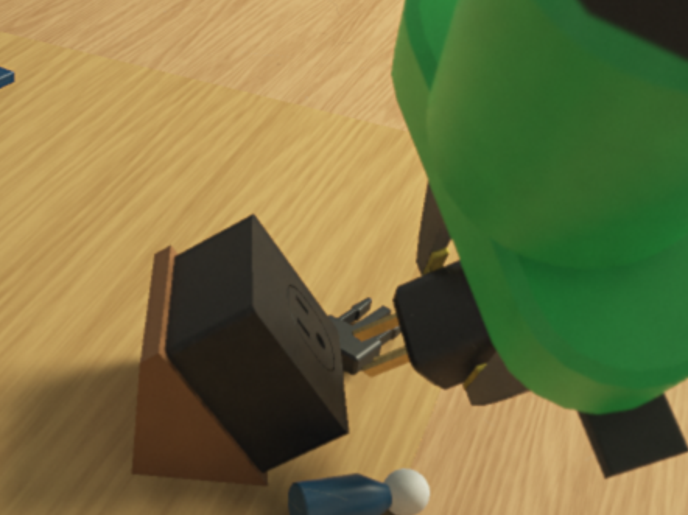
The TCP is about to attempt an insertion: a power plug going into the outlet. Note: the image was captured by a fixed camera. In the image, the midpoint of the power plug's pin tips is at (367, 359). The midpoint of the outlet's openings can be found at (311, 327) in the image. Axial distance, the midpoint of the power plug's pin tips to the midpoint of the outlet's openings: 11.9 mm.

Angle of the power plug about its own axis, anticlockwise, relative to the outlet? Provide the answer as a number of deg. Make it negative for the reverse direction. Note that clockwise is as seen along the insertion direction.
28
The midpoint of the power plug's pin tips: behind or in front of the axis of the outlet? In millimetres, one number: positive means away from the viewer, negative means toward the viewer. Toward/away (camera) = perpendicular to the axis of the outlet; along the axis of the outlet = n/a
0
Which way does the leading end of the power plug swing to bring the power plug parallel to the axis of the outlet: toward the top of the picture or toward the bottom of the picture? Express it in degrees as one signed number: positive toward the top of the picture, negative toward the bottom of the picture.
-3
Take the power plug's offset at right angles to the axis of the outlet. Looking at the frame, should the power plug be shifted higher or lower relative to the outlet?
Higher
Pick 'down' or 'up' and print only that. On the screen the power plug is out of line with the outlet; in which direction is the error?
down
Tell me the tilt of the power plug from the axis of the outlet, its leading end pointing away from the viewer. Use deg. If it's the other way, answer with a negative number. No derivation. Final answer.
4
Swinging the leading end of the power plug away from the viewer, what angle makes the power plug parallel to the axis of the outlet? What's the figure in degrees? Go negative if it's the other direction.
-4
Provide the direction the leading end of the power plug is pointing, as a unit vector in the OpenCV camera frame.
[-0.83, 0.40, 0.38]
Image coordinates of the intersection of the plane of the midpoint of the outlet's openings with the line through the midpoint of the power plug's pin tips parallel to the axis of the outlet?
(334, 375)
